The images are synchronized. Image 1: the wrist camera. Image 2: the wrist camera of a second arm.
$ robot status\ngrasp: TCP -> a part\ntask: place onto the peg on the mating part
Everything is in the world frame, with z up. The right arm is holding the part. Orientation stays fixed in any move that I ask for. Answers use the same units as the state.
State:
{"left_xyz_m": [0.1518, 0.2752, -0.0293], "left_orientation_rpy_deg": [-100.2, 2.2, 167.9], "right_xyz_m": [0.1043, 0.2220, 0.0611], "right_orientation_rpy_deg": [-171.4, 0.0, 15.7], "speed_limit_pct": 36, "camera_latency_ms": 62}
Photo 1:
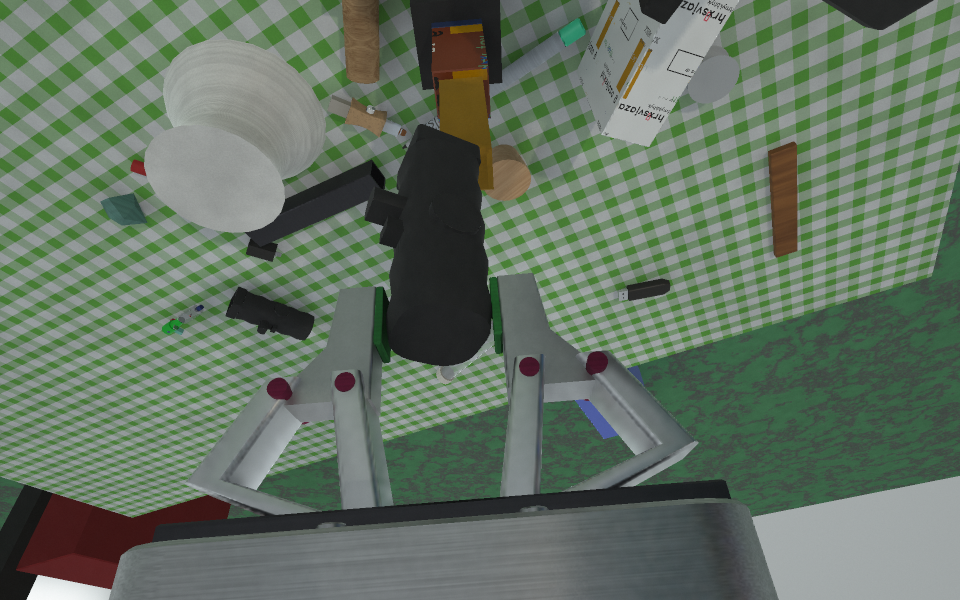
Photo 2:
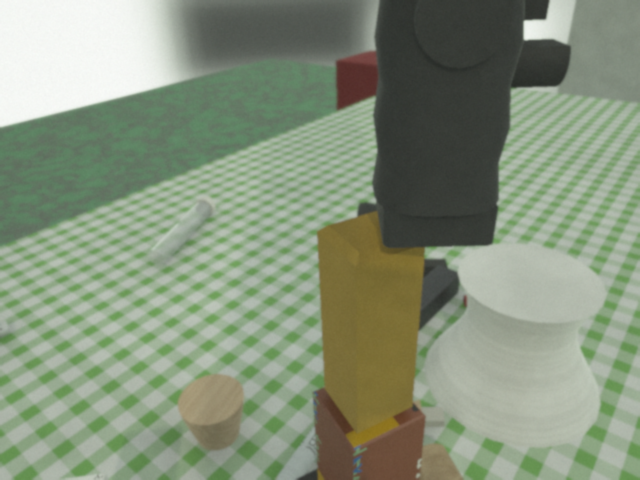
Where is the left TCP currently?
[0.1518, 0.2752, -0.0293]
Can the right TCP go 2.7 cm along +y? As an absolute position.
[0.1043, 0.2490, 0.0611]
